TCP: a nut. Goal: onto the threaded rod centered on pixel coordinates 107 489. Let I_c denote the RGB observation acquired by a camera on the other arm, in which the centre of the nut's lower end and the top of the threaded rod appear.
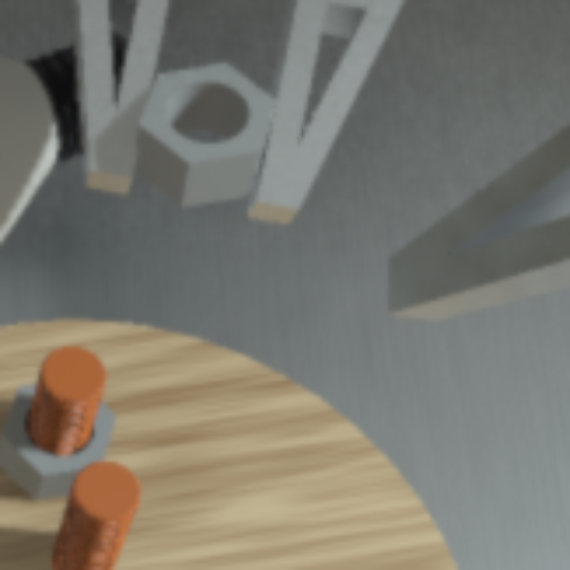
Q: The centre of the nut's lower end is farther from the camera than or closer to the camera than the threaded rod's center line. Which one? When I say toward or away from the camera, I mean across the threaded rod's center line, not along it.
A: farther
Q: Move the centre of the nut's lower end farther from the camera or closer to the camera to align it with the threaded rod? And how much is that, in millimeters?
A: 31.0 mm closer
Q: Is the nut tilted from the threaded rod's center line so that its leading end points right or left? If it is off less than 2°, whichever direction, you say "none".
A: right
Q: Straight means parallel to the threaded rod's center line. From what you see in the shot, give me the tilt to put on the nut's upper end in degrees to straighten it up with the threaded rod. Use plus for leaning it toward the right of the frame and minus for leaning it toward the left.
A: 6°
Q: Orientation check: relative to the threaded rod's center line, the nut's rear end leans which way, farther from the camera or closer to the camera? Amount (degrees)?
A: 2° farther
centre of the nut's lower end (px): (199, 159)
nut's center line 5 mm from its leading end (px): (205, 125)
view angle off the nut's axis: 44°
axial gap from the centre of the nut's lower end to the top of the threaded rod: 19.7 mm
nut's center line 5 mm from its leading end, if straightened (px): (209, 127)
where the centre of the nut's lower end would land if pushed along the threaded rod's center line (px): (162, 270)
